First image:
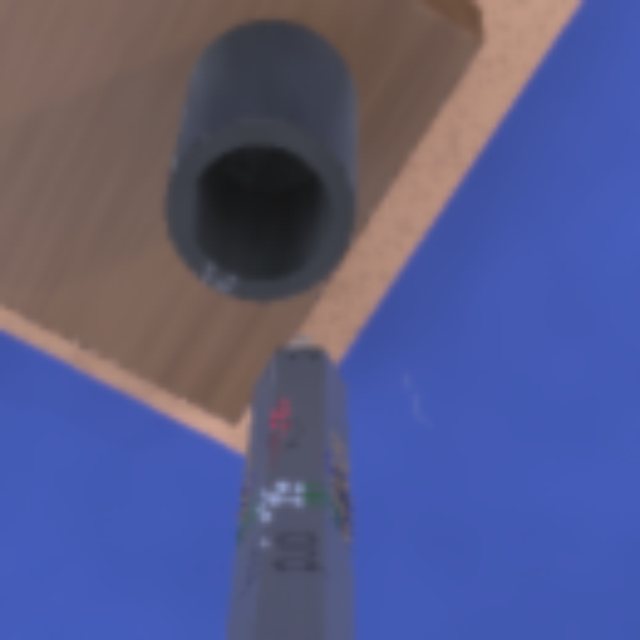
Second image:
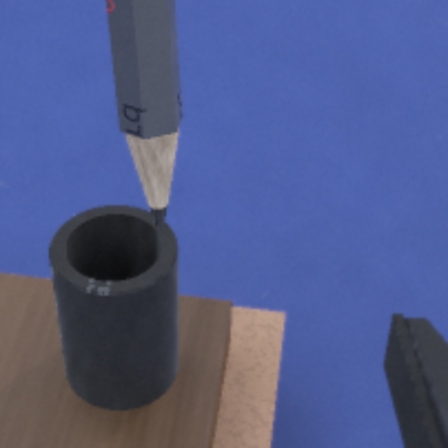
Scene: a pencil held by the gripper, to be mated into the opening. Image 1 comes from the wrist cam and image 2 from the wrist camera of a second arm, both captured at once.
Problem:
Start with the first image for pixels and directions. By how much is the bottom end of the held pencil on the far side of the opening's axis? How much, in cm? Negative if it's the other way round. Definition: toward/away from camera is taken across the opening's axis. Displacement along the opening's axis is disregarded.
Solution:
0.97

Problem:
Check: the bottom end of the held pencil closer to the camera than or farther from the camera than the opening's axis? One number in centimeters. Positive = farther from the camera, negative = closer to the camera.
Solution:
0.97

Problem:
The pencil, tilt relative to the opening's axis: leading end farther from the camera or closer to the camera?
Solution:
farther

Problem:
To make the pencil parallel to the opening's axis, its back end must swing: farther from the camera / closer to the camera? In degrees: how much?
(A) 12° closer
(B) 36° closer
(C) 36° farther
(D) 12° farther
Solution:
D

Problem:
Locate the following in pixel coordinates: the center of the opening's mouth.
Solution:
[260, 214]

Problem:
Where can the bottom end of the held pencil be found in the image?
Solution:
[302, 337]

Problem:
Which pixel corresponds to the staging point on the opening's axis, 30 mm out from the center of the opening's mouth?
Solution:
[247, 332]

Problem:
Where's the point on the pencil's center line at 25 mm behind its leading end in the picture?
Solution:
[299, 402]

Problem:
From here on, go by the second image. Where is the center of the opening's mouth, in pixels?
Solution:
[113, 246]

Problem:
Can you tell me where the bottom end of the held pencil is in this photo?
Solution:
[160, 228]

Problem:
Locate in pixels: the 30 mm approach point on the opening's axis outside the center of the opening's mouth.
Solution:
[103, 112]

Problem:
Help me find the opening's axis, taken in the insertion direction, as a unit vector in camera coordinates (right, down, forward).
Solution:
[0.00, 0.73, 0.68]

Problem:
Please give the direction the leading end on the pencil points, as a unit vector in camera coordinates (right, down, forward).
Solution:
[0.06, 0.85, 0.52]

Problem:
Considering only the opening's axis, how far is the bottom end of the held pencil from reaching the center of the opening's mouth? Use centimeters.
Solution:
1.16 cm

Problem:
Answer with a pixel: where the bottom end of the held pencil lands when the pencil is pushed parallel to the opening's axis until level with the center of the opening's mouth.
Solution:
[161, 276]

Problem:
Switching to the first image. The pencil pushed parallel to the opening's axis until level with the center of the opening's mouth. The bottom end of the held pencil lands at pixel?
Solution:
[305, 293]

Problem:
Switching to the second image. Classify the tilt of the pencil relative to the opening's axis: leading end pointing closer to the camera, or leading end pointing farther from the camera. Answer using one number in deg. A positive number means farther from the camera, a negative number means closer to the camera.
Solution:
-12

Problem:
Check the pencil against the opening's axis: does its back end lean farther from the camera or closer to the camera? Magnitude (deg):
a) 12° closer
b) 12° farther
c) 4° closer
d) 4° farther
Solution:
b
